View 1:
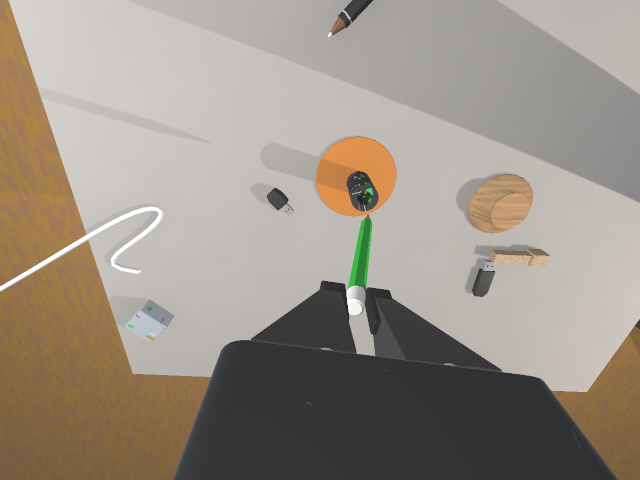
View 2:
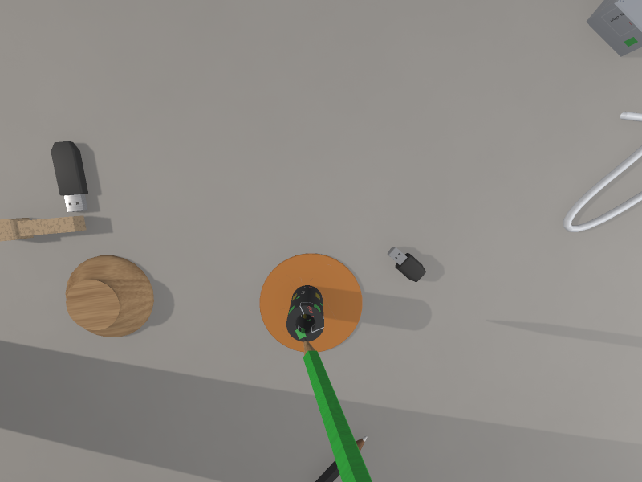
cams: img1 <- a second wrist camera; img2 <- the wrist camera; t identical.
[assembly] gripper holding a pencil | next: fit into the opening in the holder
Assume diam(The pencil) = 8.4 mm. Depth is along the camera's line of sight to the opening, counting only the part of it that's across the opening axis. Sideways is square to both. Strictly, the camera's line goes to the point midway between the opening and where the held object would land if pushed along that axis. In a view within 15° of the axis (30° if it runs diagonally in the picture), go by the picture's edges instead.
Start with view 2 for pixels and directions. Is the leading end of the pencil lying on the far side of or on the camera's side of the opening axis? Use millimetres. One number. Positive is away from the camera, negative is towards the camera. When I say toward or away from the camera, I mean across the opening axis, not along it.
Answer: -4
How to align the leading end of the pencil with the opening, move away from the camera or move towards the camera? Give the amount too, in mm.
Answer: Away, 4 mm
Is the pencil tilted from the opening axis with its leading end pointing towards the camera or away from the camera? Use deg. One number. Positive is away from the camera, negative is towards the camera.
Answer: -1
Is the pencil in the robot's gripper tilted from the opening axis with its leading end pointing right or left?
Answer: Left
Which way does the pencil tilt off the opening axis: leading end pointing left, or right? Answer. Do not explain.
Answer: Left
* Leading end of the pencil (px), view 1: (368, 214)
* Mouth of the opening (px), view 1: (364, 198)
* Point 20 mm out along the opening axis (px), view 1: (368, 206)
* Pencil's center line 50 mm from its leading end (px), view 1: (364, 240)
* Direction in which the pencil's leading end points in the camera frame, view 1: [0.19, -0.40, 0.90]
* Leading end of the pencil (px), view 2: (304, 338)
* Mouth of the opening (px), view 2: (305, 324)
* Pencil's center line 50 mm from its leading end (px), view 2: (326, 398)
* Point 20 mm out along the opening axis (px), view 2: (304, 338)
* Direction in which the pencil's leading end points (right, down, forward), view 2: [-0.22, -0.16, 0.96]
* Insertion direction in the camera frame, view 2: [-0.02, -0.14, 0.99]
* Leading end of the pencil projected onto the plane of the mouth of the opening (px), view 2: (306, 318)
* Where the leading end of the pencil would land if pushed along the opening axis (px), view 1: (363, 202)
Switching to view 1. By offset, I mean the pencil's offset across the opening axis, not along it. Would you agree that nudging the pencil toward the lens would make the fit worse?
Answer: No
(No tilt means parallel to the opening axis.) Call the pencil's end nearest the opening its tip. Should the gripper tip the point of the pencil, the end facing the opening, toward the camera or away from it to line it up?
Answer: Toward the camera
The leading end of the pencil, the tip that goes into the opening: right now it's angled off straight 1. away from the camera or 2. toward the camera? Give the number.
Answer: 1
